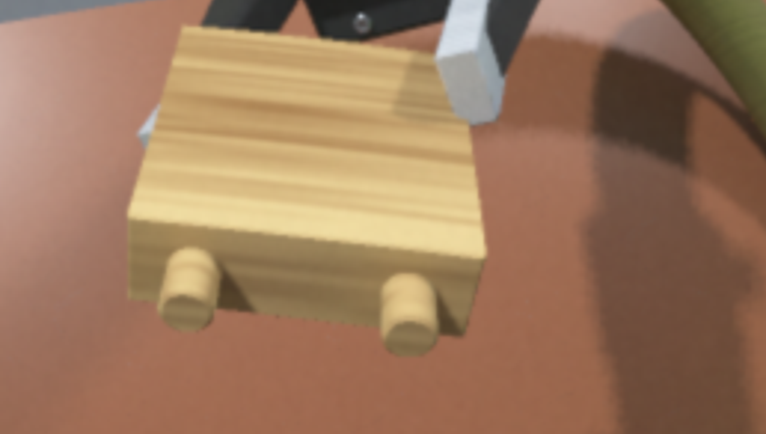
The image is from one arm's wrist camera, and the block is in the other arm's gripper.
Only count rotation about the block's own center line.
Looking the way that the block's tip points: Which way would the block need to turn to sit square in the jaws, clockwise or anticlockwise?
clockwise
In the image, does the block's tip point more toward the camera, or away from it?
toward
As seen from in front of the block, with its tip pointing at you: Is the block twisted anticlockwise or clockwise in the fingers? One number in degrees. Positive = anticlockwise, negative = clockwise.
-28
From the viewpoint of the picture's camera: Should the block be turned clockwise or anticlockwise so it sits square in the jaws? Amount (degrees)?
anticlockwise, 28°
